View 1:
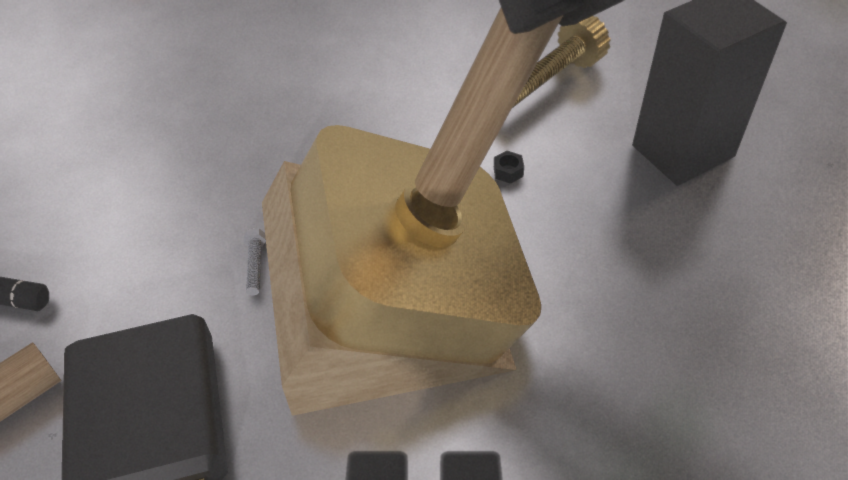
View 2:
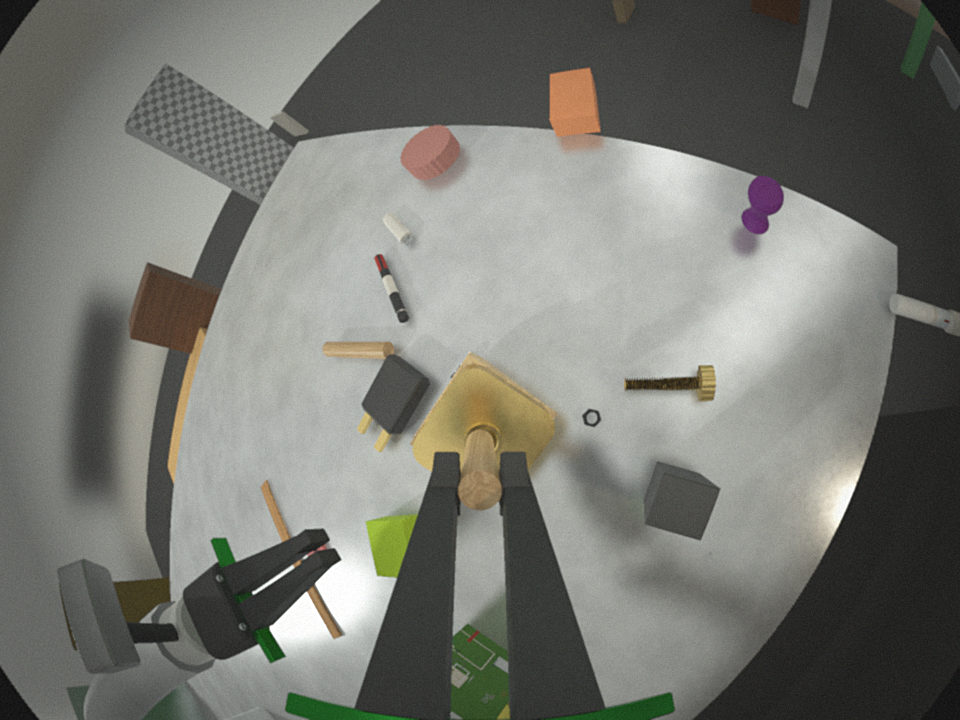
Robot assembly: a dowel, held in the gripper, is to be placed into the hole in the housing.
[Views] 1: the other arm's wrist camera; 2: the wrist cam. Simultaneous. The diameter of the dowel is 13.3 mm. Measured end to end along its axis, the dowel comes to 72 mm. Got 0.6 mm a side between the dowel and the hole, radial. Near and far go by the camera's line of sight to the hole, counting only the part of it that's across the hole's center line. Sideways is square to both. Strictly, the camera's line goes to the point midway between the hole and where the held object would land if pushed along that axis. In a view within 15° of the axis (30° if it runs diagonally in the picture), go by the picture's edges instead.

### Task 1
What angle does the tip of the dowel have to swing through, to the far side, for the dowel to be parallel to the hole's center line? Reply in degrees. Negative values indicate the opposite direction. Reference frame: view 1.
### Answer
+3
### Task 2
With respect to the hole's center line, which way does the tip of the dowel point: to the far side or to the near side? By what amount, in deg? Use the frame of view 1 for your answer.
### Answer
Near side, 3°
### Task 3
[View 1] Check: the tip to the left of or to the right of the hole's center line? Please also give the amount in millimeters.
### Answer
Left, 2.3 mm
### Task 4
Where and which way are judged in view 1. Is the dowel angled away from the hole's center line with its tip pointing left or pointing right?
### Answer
Right
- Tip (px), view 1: (438, 190)
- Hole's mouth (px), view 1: (436, 207)
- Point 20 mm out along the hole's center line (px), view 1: (474, 155)
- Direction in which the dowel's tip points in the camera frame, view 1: [-0.39, 0.72, 0.57]
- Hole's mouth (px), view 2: (483, 442)
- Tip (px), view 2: (479, 442)
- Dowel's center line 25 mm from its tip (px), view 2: (479, 454)
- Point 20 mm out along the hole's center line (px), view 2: (483, 456)
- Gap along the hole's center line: 5.6 mm
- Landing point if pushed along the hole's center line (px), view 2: (480, 438)
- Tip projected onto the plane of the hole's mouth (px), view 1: (428, 204)
